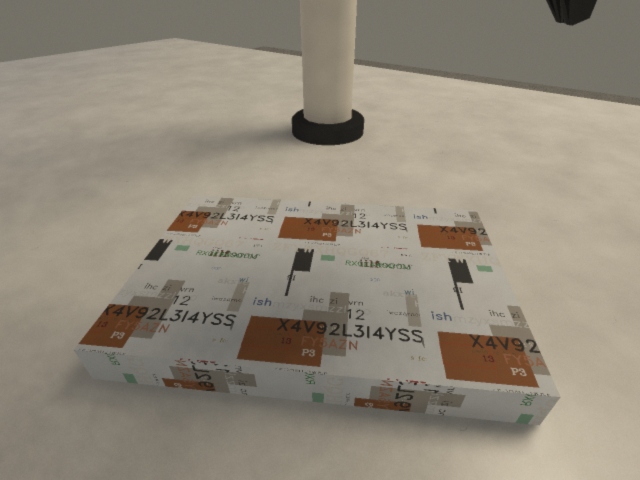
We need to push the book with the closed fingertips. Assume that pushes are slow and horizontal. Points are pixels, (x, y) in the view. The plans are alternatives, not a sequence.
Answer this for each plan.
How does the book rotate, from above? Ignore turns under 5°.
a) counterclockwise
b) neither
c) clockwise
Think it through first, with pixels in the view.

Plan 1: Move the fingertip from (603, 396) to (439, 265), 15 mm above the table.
Center of mass: (320, 279)
Looking along the push, its line passes 69 mm right of the center of mass.
Pushing on the right turns it counterclockwise.
Answer: a

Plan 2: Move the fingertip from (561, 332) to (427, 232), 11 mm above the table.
Center of mass: (320, 279)
Looking along the push, its line passes 92 mm right of the center of mass.
Pushing on the right turns it counterclockwise.
Answer: a

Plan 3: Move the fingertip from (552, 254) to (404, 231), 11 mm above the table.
Center of mass: (320, 279)
Looking along the push, its line passes 66 mm right of the center of mass.
Pushing on the right turns it counterclockwise.
Answer: a
